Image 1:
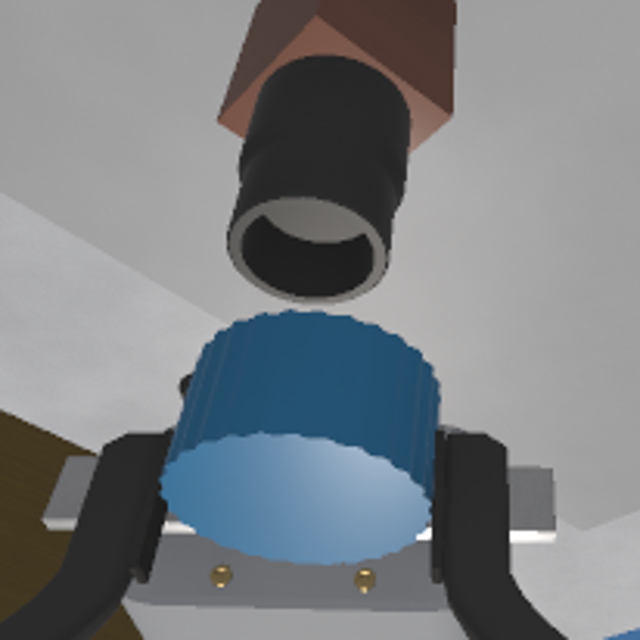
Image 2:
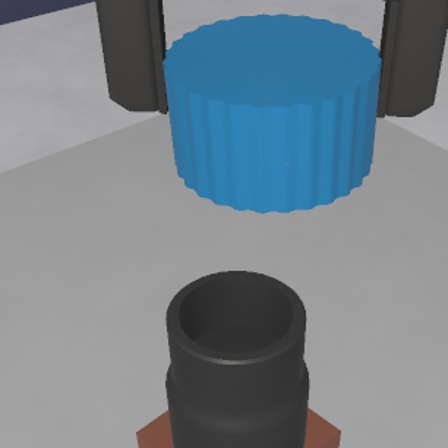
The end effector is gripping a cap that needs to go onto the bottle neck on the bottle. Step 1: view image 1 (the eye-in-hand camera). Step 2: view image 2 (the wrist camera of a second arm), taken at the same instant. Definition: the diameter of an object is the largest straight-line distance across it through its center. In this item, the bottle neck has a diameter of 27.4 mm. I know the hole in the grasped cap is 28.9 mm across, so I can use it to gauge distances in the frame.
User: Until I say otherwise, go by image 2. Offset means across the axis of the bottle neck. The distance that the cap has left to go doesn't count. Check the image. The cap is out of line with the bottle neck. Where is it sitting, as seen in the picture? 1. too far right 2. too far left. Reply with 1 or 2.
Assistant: 1
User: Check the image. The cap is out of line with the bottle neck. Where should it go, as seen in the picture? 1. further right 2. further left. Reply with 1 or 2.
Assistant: 2
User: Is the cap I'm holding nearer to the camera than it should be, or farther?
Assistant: It's farther than it should be.
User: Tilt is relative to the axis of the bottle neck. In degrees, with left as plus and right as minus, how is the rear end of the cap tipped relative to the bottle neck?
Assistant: +2°
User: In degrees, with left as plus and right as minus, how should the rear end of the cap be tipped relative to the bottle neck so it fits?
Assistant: -2°
